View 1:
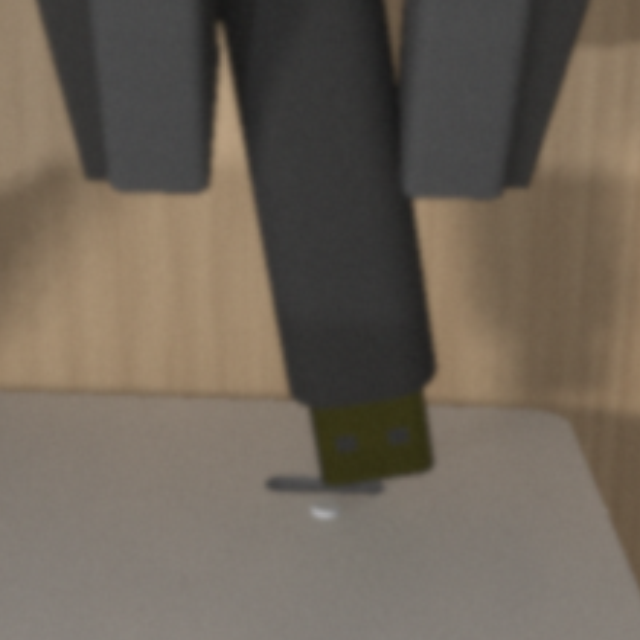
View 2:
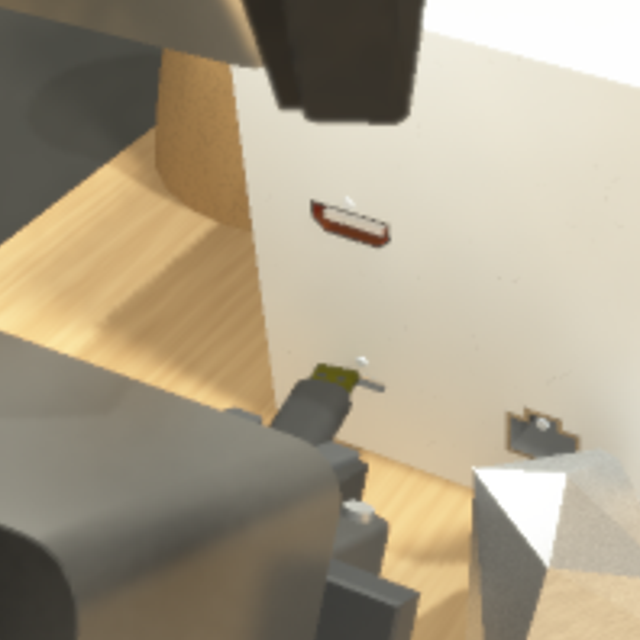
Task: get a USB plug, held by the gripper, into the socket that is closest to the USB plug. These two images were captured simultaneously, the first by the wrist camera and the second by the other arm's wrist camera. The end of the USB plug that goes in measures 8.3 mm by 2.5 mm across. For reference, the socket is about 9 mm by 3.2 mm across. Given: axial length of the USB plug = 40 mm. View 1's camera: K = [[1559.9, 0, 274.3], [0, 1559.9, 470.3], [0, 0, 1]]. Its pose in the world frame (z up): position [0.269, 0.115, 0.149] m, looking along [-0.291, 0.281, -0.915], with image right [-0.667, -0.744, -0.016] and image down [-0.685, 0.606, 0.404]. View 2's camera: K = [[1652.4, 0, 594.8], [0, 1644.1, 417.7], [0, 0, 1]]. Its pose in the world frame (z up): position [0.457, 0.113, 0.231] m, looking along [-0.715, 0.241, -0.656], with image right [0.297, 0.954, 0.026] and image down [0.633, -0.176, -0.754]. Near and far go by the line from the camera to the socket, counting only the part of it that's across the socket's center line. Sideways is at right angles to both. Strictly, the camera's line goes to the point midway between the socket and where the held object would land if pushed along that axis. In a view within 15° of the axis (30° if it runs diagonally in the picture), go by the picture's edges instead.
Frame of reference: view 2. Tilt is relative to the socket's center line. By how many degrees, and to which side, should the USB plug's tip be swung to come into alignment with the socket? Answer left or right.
9 degrees, right
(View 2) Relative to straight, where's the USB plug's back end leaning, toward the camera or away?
It's leaning toward the camera.
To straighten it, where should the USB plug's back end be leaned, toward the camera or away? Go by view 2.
It should be leaned away from the camera.
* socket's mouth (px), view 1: (325, 485)
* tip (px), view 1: (378, 475)
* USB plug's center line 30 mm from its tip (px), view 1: (309, 53)
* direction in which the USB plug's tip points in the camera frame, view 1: [0.17, 0.90, 0.40]
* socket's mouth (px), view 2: (363, 380)
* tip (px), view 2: (338, 371)
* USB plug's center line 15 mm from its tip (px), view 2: (306, 424)
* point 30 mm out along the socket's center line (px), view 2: (265, 483)
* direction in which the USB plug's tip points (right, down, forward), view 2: [0.25, -0.63, 0.74]
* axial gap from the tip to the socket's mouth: 2 mm
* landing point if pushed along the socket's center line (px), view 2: (344, 364)
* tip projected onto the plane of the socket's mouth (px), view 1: (377, 499)
